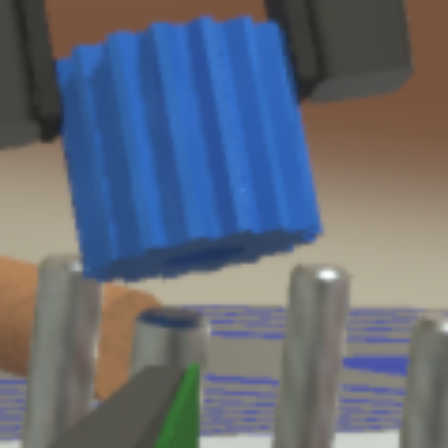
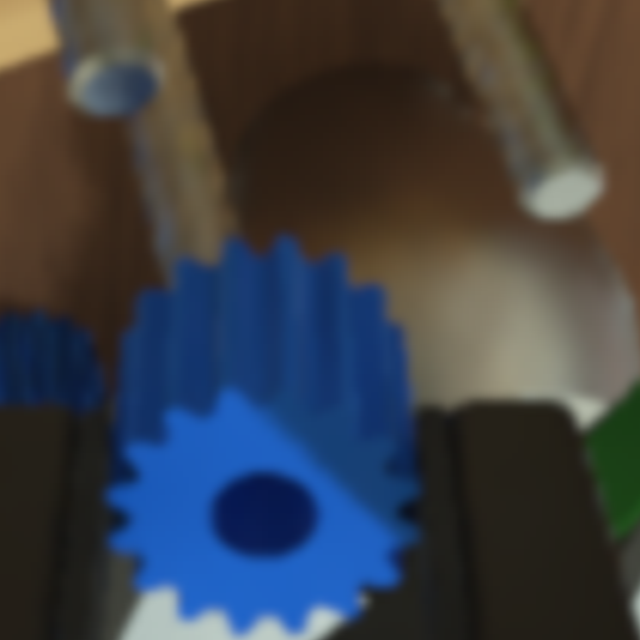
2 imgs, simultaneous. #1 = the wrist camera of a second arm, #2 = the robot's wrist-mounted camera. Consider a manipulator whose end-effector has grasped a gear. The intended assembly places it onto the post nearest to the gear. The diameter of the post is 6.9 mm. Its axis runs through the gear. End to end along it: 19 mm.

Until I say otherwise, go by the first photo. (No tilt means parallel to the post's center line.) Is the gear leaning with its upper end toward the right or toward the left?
Its upper end is leaning toward the left.
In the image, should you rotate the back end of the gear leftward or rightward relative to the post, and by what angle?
Rightward, 16°
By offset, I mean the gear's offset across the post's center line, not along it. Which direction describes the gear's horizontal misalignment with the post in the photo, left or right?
Right
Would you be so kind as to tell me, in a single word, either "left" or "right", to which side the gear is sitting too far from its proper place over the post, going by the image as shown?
right
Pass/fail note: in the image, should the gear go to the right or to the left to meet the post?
To the left
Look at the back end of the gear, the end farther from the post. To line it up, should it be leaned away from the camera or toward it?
Toward it
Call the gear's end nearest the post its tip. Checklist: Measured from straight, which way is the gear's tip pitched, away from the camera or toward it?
The tip is pitched 17° toward the camera.
